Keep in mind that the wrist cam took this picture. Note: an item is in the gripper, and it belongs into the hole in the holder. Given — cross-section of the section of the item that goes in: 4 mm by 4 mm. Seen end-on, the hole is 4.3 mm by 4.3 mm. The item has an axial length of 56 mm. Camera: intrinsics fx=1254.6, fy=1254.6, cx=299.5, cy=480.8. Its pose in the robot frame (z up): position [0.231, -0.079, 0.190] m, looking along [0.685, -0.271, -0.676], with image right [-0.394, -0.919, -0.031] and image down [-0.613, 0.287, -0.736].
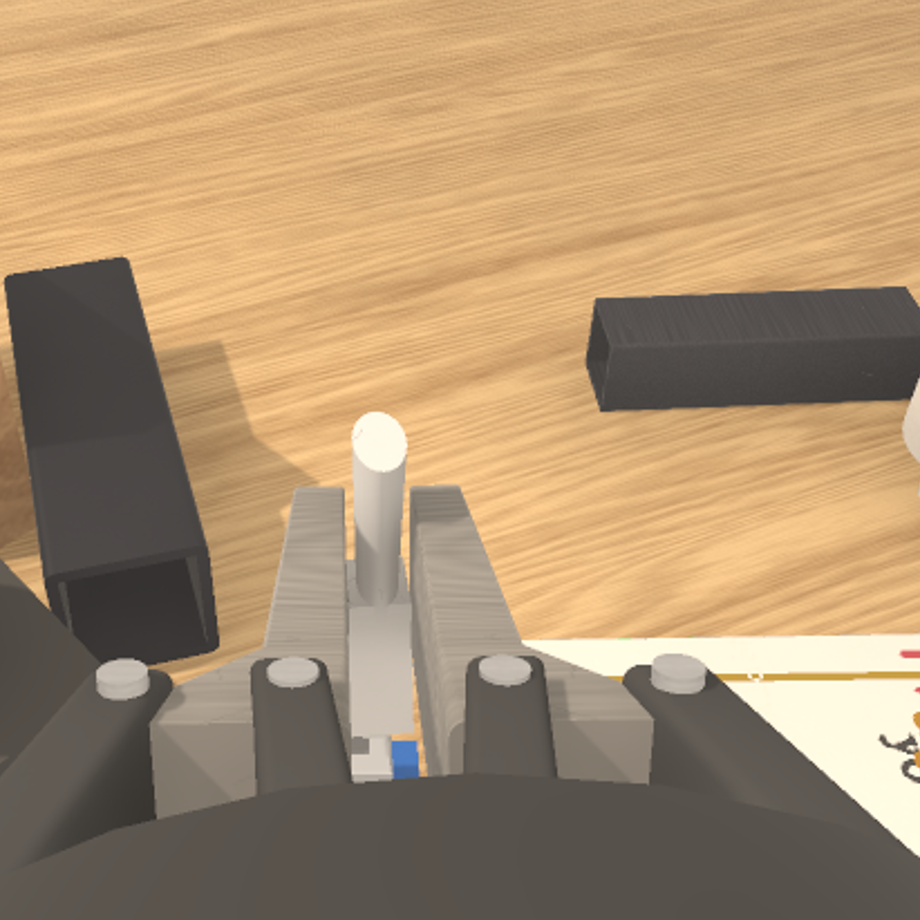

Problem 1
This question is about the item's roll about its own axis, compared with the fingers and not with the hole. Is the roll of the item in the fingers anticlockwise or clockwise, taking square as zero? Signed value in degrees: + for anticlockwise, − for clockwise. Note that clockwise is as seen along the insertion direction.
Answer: 4
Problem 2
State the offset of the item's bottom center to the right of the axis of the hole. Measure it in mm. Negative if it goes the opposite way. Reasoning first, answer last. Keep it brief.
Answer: Bottom at (374, 727), hole at (354, 742)
Gap along the axis ≈ 4.6 mm
Pushed straight in, it lands at (374, 745)
Its miss has a component of 19.3 px to the right
Scale that way ≈ 6.68 px/mm
Offset = 19.3 / 6.68 = 2.9 mm
Answer: 2.9
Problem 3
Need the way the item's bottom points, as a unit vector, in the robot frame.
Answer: [0.00, 0.00, -1.00]
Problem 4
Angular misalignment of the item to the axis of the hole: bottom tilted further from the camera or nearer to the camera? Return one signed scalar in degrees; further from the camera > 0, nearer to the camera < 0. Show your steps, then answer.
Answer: If it were straight, the item would be seen about 36° from end-on
It's seen about 36° from end-on
Its rear end leans 36 - 36 = 0°
Answer: 0
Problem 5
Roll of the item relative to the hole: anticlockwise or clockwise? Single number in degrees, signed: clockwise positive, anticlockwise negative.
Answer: -4
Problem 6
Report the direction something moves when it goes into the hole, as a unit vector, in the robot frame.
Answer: [0.00, 0.00, -1.00]
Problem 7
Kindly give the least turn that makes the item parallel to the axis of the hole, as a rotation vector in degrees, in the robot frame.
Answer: [0, 0, 0]
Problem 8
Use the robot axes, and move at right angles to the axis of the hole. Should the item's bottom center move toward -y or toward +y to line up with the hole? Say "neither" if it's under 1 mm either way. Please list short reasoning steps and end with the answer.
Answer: Move to the right ≈ -2.9 mm, along [-0.43, -0.90, 0.00]
Move further from the camera ≈ 0.6 mm, along [0.90, -0.43, 0.00]
y: -2.9 × -0.9 + 0.6 × -0.43 = 2.4 mm
Answer: +y
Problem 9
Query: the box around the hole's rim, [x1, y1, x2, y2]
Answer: [340, 730, 369, 754]
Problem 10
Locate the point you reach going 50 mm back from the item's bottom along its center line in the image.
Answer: (378, 476)
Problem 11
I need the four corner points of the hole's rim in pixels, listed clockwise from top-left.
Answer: (340, 730), (368, 730), (369, 754), (340, 754)
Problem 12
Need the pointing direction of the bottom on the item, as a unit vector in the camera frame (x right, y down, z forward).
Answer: [0.03, 0.74, 0.68]
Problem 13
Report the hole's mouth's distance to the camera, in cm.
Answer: 19.3 cm
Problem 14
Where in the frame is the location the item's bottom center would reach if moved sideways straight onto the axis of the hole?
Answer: (354, 723)
